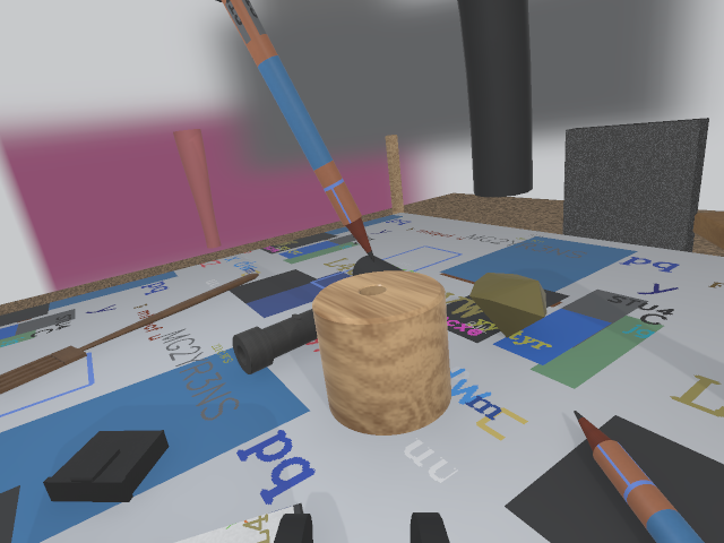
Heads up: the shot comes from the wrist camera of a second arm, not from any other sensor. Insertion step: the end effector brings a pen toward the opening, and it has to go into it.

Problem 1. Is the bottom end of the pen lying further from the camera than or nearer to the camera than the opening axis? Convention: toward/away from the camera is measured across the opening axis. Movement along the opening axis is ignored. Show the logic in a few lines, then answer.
Bottom at (374,261), opening at (372,289)
Gap along the axis ≈ 5.7 mm
Pushed straight in, it lands at (376,275)
Its miss has a component of 13.6 px further from the camera
Scale that way ≈ 0.95 px/mm
Offset = 13.6 / 0.95 = 14.3 mm
Answer: further
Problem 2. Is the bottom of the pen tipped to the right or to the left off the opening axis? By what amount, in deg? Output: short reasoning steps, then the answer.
Bottom at (374,261)
50 mm back along its center line: (307,135)
If it were straight, that would be at (357,118)
The difference has a component of 52.5 px to the left
At about 2.97 px/mm, that's 52.5 / 2.97 = 17.7 mm
Its top leans asin(17.7 / 50) = 21° that way, so its bottom points to the right
Answer: 21° right
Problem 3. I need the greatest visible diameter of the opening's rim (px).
27
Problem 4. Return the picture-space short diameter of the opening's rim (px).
10
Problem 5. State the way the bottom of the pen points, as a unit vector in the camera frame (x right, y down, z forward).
[0.46, 0.85, 0.26]
